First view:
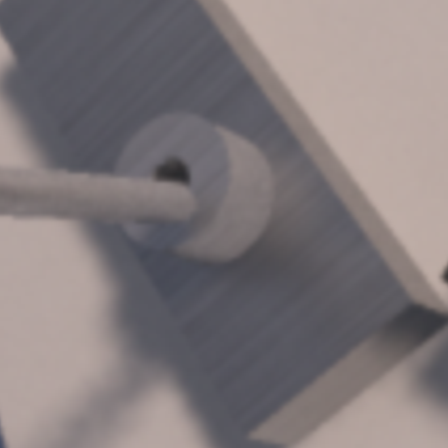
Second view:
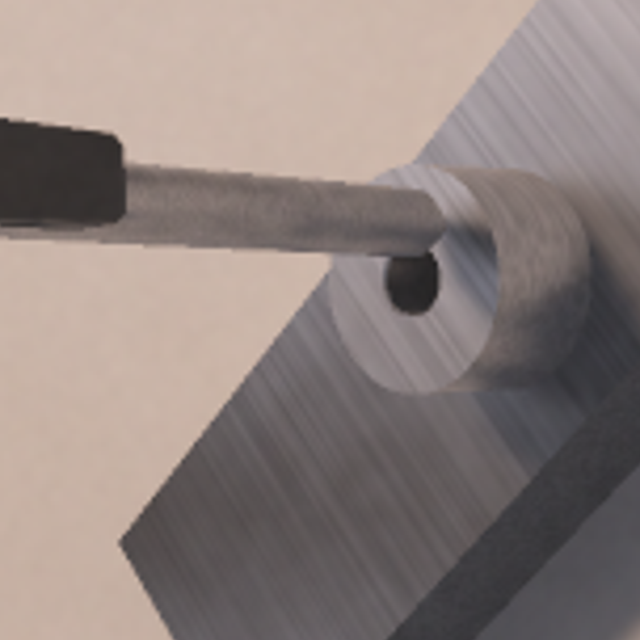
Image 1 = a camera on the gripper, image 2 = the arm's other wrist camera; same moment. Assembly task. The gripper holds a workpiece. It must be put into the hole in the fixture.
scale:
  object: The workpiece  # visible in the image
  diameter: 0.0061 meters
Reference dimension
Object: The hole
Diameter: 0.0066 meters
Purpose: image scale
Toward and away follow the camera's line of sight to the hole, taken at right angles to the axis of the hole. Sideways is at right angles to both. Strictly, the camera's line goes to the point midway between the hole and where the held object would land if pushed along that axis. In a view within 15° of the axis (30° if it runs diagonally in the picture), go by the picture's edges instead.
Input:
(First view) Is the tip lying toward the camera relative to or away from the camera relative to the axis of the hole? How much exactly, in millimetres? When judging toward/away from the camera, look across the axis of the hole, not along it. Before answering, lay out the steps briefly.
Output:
The first view: tip at (188, 204), hole at (169, 180)
The second view: tip at (433, 224), hole at (411, 279)
Let g be the gap along the axis, d the offset away from the first view's camera, and s the offset downward in the first view
s ≈ 2.2 mm
In the first view it looks -3.9 mm out along the axis: 0.58 g + 0.81 d - 0.01 s = -3.9
In the second view it looks -4.8 mm across the axis (down is positive): 0.95 d + 0.32 s = -4.8
Solving: g = 1.4 mm, d = -5.8 mm
=> 5.8 mm toward
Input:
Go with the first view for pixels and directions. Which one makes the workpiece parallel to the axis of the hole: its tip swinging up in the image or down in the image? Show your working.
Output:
Tip at (188, 204)
30 mm back along its center line: (66, 195)
If it were straight, that would be at (66, 153)
The difference has a component of 39.0 px down in the image
At about 7.78 px/mm, that's 39.0 / 7.78 = 5.0 mm
Its back end leans asin(5.0 / 30) = 10° that way, so its tip points up in the image
=> down
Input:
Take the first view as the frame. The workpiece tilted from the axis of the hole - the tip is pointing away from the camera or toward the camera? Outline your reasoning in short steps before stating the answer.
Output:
Tip at (188, 204)
30 mm back along its center line: (66, 195)
If it were straight, that would be at (66, 153)
The difference has a component of 13.9 px toward the camera
At about 6.01 px/mm, that's 13.9 / 6.01 = 2.3 mm
Its back end leans asin(2.3 / 30) = 4° that way, so its tip points away from the camera
=> away
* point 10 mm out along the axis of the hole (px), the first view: (132, 163)
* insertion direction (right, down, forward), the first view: [0.58, 0.17, 0.79]
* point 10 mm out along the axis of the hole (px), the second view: (334, 279)
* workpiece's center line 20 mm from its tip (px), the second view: (305, 215)
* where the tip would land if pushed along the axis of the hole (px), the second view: (444, 224)
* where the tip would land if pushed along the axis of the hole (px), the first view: (193, 207)
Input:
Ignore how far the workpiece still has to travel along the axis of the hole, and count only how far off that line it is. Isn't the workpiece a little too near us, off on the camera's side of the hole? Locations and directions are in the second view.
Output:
Yes
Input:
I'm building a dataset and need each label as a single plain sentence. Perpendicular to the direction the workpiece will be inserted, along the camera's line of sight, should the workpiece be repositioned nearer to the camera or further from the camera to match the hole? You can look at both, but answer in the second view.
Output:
It should be repositioned further from the camera.
